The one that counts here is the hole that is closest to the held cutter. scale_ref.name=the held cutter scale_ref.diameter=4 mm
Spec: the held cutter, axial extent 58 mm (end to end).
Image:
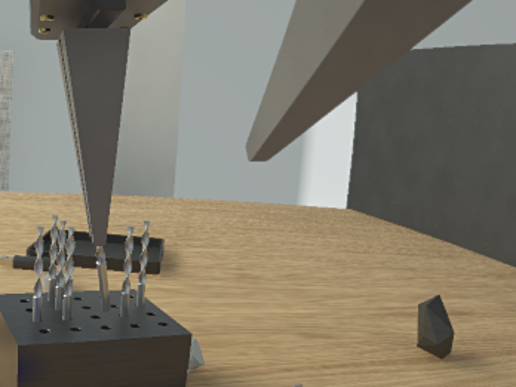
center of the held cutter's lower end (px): (106, 310)
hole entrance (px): (105, 327)
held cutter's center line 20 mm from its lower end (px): (102, 273)
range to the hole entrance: 26.5 cm
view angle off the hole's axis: 69.8 degrees
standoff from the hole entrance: 7.5 mm
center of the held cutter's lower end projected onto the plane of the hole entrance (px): (105, 325)
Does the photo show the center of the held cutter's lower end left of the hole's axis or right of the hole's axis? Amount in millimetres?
left, 0.3 mm
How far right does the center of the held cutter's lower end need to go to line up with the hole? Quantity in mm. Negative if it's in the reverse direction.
0.3
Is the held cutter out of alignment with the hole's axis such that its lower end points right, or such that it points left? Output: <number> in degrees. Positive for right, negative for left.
7.9
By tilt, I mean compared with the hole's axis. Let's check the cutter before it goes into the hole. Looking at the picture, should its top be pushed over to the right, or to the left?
Right
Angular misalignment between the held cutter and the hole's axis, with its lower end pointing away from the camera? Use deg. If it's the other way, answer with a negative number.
18.9
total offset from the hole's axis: 2.2 mm
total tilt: 20.4 degrees
